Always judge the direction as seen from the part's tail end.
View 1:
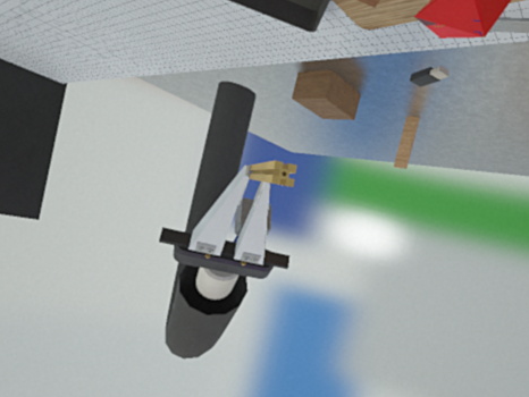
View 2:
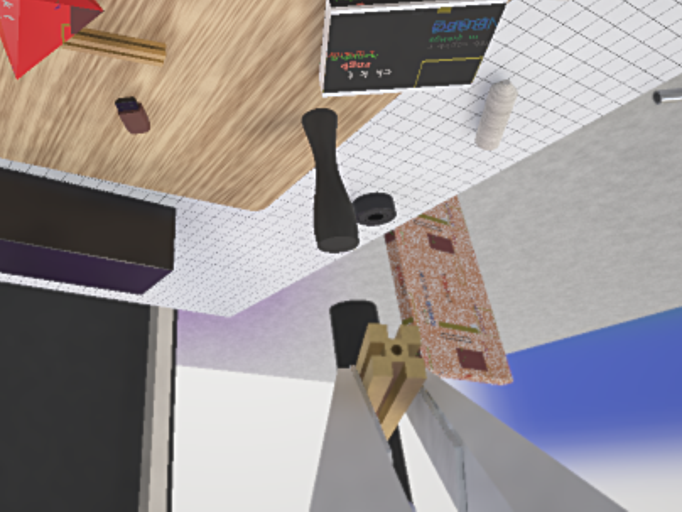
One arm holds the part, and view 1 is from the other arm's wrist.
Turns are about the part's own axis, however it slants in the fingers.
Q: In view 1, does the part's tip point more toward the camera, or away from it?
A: Toward
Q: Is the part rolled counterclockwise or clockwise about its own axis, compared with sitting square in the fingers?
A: Clockwise
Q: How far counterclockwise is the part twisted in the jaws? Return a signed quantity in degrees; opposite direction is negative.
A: -5
